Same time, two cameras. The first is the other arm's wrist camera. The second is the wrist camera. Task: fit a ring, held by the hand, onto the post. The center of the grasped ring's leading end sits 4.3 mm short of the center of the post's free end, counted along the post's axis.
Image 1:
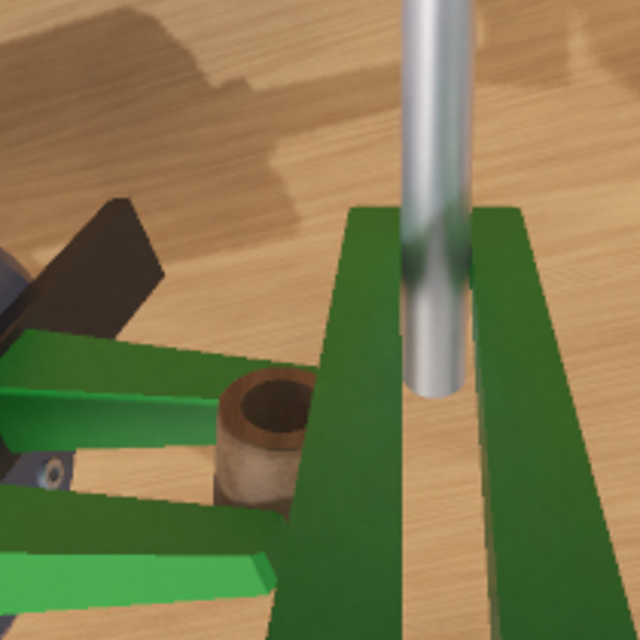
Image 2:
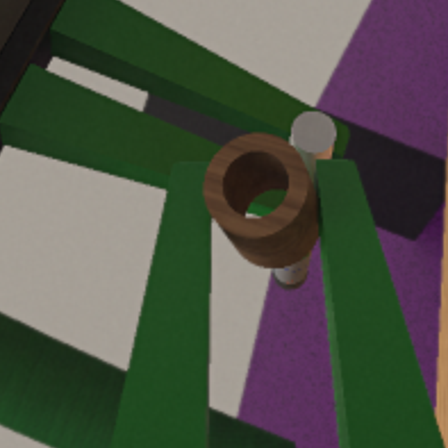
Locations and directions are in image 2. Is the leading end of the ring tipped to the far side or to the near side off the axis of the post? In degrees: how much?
far side, 3 degrees

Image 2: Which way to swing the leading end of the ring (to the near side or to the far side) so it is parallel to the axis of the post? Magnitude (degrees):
near side, 3 degrees

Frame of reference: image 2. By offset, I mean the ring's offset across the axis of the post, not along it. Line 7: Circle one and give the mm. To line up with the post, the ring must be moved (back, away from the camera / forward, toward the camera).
Back, away from the camera, 19.1 mm

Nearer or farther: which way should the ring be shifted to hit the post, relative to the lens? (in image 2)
Farther

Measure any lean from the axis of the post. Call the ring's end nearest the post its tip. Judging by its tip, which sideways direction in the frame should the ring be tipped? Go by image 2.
Left
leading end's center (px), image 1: x=282, y=405
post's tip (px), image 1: x=434, y=372
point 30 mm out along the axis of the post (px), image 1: x=431, y=534
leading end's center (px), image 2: x=275, y=219
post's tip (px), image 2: x=313, y=131
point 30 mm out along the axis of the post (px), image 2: x=326, y=55
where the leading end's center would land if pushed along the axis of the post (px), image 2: x=274, y=227
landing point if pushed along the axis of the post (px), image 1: x=280, y=380

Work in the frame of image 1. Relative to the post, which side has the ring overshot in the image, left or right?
Left

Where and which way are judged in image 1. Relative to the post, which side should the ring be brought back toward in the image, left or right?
Right

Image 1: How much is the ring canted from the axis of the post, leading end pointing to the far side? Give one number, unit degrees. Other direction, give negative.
10

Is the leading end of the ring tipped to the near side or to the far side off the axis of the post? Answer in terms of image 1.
far side
